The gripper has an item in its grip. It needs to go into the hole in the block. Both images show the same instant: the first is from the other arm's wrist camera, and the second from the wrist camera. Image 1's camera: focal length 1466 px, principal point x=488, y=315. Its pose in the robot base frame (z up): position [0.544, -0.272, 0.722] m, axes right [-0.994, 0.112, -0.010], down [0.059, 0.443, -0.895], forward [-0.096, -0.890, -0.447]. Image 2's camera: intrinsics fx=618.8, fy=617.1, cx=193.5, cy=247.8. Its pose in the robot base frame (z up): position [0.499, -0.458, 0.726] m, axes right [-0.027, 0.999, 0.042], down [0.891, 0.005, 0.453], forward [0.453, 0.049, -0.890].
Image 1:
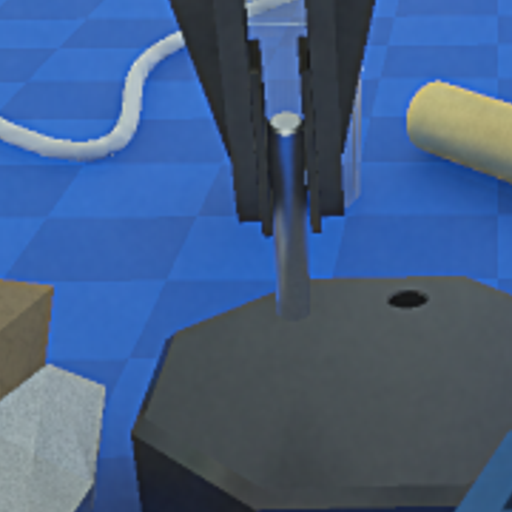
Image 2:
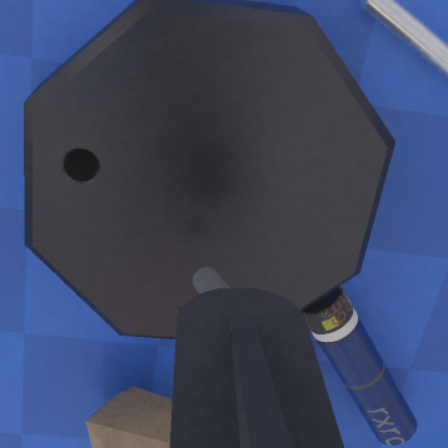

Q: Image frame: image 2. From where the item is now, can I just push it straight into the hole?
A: No. Swing the item's rear end 15° left and 3° to the far side, pivoting on its tip. Shift the item 22.2 mm left and 14.6 mm to the near side. Then guide it straight in.
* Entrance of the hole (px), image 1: x=407, y=298
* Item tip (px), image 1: x=293, y=312
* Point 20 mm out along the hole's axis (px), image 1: x=402, y=175
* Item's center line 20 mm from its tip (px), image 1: x=288, y=194
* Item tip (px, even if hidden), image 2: x=204, y=277
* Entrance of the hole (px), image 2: x=80, y=166
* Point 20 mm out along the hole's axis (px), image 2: x=63, y=214
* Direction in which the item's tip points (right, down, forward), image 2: [-0.31, -0.40, 0.86]
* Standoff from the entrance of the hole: 9.1 mm
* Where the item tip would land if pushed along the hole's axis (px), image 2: x=201, y=252
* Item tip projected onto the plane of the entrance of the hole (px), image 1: x=298, y=371
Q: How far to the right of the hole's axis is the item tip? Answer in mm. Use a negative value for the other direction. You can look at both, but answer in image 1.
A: -16.3
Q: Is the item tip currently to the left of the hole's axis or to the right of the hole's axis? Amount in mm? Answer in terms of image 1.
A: 16.3 mm left
